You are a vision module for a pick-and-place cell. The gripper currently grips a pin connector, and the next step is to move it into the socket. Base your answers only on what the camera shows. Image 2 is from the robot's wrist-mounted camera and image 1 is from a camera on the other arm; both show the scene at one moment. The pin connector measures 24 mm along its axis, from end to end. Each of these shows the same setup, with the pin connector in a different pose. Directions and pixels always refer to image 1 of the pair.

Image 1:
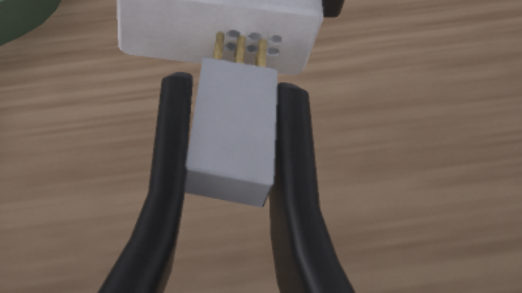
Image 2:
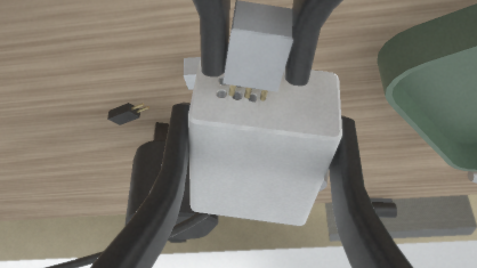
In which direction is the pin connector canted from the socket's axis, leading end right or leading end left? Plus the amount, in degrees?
right, 3 degrees

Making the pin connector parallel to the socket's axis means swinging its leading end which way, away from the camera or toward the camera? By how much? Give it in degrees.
0 degrees

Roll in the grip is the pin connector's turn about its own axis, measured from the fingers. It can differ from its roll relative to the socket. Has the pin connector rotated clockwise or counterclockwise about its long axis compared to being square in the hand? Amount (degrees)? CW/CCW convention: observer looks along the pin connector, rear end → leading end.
0 degrees

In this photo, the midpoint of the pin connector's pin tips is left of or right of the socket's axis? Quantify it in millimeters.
left, 2.2 mm

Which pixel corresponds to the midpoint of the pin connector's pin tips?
[240, 44]

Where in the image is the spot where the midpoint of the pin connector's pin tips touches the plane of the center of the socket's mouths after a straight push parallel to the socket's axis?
[240, 41]

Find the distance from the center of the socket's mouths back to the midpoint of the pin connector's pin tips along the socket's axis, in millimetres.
0.6 mm

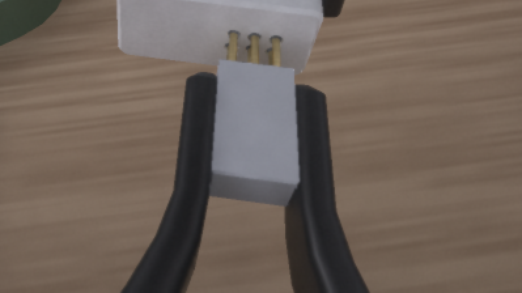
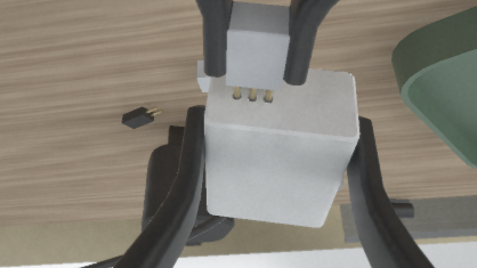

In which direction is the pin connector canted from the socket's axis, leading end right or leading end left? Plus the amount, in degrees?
0 degrees

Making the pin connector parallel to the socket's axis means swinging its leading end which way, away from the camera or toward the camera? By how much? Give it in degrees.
0 degrees

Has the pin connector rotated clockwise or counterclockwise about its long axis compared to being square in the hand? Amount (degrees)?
0 degrees

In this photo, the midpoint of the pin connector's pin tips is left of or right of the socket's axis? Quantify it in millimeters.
0.0 mm

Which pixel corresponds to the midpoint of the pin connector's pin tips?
[253, 44]

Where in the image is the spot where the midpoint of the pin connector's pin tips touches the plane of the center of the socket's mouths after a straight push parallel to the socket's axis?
[253, 43]

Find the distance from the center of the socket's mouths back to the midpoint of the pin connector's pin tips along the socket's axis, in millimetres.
0.1 mm

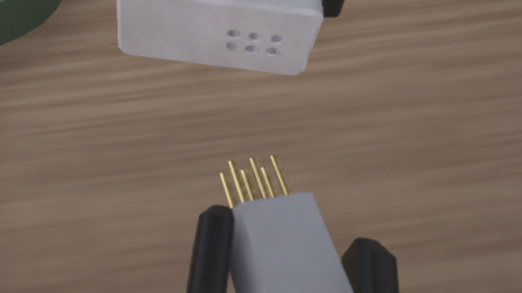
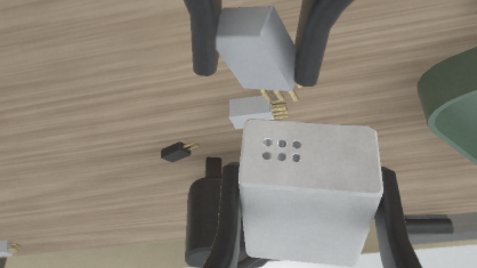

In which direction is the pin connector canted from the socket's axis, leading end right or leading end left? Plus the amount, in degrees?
left, 21 degrees

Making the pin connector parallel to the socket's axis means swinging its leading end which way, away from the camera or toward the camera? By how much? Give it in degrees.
away, 3 degrees

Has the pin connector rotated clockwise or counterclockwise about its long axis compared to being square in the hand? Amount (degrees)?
clockwise, 15 degrees

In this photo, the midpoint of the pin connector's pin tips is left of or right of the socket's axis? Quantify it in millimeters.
left, 0.4 mm

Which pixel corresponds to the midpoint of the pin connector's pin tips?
[248, 165]

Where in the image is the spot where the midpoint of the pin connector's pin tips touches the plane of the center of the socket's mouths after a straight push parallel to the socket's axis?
[250, 56]

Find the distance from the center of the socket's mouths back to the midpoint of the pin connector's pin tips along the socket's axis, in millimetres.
18.7 mm

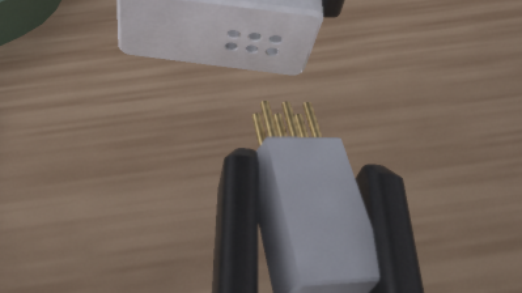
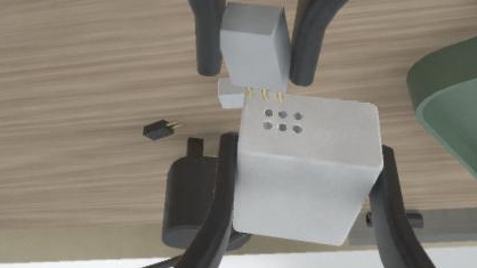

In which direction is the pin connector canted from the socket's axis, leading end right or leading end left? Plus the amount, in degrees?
left, 13 degrees

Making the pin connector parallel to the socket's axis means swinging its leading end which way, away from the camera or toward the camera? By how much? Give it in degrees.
away, 2 degrees

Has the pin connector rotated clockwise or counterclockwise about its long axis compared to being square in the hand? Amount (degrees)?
clockwise, 13 degrees

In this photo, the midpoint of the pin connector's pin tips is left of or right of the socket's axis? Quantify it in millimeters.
right, 4.4 mm

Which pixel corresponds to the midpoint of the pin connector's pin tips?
[281, 109]

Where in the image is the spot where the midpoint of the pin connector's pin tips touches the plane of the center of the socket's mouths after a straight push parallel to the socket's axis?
[279, 45]

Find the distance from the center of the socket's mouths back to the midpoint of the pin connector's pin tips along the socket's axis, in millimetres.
11.5 mm

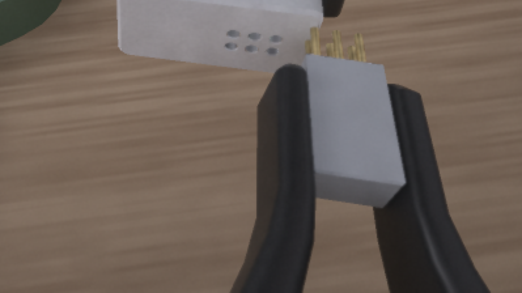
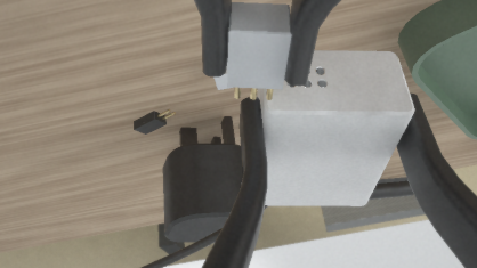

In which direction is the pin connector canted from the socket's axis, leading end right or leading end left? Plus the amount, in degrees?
0 degrees

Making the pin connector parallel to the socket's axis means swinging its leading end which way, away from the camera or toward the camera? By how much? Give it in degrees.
0 degrees

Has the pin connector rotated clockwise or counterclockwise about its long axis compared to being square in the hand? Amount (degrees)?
counterclockwise, 4 degrees

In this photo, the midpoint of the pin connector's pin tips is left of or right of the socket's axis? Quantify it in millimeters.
right, 12.9 mm

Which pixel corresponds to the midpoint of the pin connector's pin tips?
[333, 39]

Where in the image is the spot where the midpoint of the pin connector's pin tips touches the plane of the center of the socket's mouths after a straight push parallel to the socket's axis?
[333, 38]

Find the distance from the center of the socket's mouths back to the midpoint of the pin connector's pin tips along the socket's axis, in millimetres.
0.2 mm
